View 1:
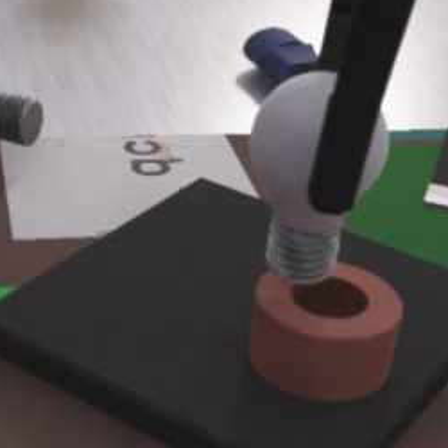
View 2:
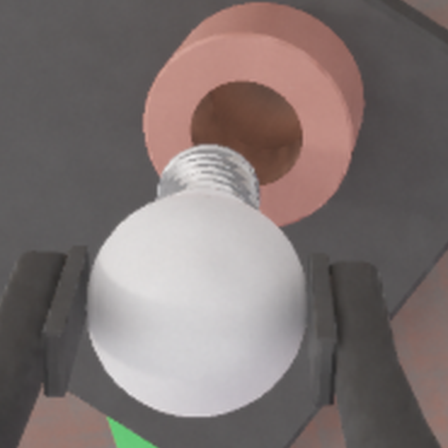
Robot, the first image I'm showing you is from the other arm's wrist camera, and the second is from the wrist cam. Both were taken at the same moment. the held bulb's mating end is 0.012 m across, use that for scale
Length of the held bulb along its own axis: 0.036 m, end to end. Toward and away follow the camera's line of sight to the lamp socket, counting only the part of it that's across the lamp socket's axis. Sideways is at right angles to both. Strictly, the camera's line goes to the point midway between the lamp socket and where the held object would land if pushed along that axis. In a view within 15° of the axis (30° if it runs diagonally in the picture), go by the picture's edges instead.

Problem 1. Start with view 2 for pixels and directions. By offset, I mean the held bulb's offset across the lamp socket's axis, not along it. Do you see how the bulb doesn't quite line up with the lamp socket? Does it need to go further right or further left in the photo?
It needs to go further right.

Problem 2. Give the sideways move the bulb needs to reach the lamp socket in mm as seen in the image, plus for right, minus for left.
+0.8 mm

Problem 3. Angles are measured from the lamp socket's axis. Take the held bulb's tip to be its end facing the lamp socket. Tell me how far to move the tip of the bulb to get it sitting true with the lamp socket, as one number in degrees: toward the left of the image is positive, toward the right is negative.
-9.6°

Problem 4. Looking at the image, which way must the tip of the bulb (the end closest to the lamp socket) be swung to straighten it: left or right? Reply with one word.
right

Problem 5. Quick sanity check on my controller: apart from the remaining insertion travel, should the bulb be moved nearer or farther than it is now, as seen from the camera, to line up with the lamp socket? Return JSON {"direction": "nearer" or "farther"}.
{"direction": "nearer"}
